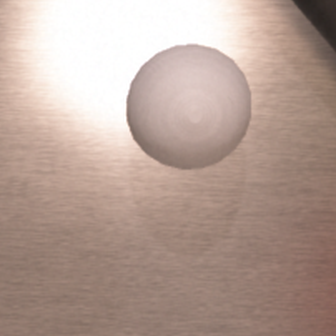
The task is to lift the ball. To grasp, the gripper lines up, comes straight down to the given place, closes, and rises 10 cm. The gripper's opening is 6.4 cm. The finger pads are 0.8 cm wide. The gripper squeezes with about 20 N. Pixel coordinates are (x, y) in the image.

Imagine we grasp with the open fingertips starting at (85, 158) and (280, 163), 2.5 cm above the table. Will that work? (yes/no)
no
